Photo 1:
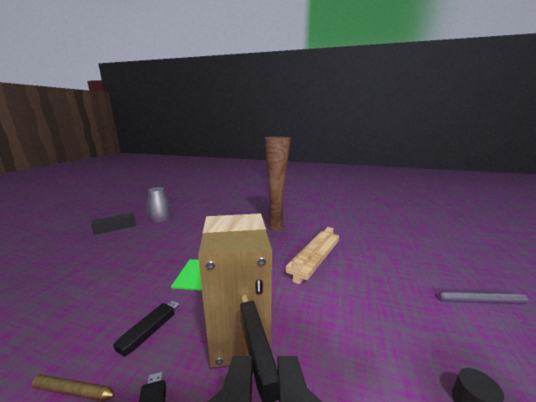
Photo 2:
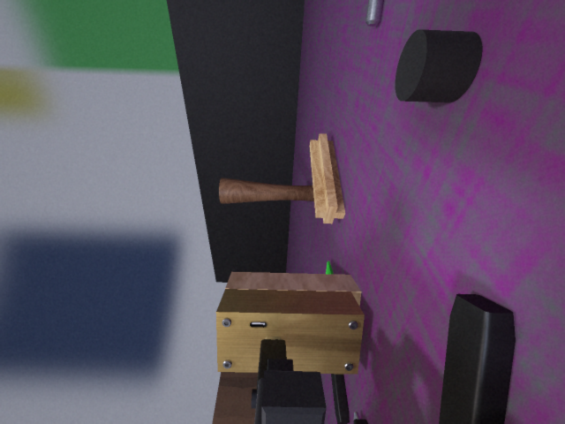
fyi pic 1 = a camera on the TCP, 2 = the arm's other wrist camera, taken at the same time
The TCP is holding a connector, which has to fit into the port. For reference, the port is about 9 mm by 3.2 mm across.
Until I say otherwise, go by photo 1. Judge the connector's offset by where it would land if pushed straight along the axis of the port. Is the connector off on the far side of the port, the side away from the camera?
Yes
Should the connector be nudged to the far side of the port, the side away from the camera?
No
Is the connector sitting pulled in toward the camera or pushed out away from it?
Pushed out away from the camera, 7.2 mm.
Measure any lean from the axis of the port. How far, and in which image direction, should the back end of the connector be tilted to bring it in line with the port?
8° to the left
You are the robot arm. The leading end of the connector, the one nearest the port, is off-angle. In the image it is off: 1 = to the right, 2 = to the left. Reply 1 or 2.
2
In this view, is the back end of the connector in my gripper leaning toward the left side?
No
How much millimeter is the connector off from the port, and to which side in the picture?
8.6 mm to the left
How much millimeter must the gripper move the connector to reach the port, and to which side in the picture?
8.6 mm to the right
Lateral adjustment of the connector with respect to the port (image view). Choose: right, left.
Right
